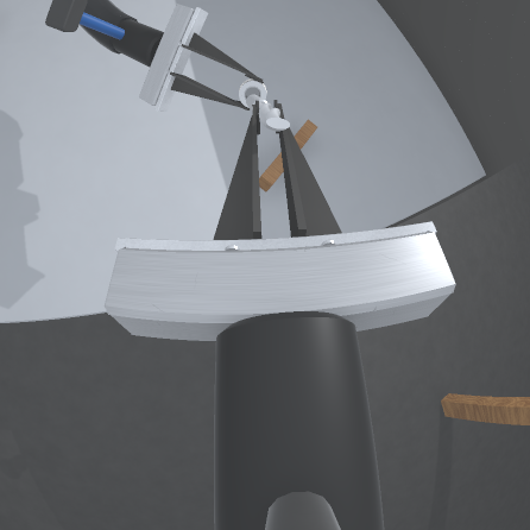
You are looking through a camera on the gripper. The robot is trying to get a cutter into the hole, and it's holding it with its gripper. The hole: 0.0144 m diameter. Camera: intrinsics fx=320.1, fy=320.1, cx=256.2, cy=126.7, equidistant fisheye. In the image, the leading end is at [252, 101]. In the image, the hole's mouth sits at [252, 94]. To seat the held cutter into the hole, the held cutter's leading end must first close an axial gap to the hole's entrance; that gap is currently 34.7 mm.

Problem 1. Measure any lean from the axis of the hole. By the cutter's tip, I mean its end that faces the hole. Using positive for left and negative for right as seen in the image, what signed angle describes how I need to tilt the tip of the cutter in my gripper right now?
-6°
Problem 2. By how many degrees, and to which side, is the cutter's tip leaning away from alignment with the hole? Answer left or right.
6 degrees, left
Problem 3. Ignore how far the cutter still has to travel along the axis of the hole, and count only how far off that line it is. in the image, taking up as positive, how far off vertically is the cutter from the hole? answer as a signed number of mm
-3.0 mm
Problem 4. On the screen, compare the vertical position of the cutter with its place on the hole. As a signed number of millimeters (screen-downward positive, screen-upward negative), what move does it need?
-3.0 mm
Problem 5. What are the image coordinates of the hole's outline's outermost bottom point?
[252, 102]
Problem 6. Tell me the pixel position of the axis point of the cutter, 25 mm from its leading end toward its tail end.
[256, 104]
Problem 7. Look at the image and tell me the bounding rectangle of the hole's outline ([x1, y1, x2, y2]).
[245, 87, 260, 102]
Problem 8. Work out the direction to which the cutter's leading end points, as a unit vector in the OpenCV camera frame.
[-0.11, -0.17, 0.98]
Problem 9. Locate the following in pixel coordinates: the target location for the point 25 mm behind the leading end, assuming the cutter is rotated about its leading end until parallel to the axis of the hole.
[252, 104]
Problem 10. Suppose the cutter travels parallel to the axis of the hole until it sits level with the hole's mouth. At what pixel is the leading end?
[252, 97]
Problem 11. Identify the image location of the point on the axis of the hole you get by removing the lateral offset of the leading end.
[252, 97]
